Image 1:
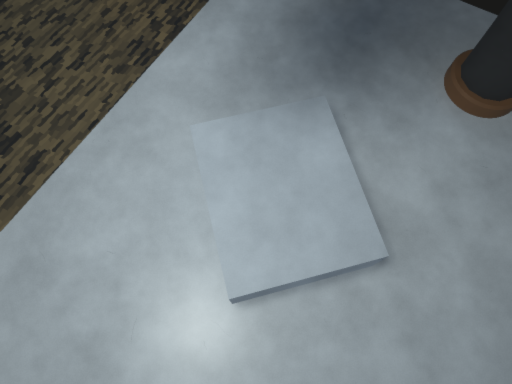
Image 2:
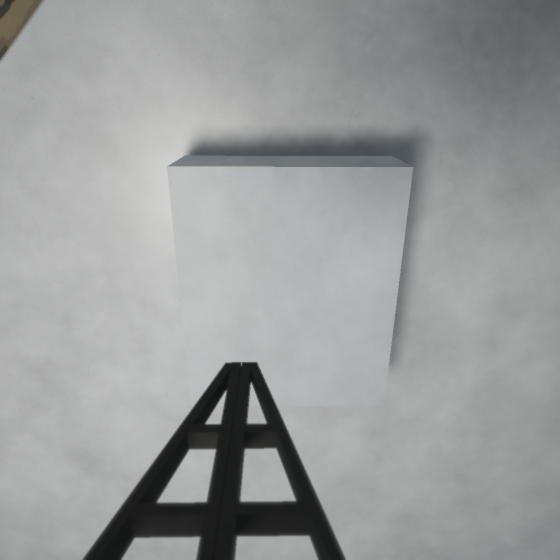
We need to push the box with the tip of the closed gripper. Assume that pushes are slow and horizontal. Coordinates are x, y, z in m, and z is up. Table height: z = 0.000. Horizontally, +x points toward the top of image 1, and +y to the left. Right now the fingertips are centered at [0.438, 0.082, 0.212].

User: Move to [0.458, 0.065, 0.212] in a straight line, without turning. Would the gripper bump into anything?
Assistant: No
